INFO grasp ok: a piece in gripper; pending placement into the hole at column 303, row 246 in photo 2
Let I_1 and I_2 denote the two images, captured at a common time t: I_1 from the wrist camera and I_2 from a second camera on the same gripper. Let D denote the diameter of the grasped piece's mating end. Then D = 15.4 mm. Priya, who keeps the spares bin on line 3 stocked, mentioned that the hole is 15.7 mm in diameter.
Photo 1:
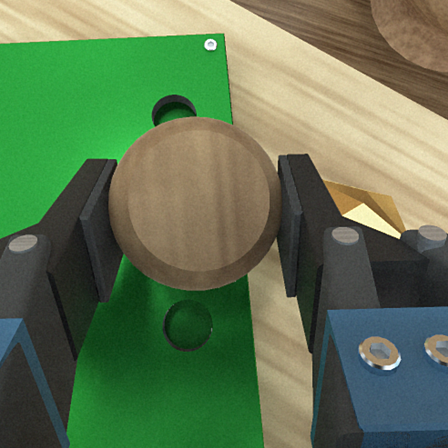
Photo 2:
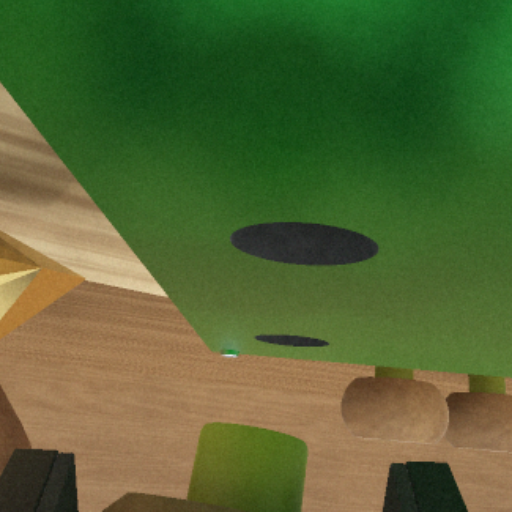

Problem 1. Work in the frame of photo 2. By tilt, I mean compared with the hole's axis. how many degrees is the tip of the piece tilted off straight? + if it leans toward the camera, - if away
-8°
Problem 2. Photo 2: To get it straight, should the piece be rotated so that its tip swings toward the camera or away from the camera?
Toward the camera
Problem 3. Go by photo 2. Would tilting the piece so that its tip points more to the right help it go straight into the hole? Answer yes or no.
no
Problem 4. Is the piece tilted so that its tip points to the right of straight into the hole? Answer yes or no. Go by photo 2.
yes
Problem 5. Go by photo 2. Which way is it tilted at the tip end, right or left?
right
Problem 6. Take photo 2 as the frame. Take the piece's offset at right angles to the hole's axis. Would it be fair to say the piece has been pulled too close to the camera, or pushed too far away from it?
pushed
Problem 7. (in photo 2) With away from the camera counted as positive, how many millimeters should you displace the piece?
-34.0 mm
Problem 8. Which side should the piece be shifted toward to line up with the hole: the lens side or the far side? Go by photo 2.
the lens side
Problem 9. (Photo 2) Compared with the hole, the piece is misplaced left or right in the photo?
Left
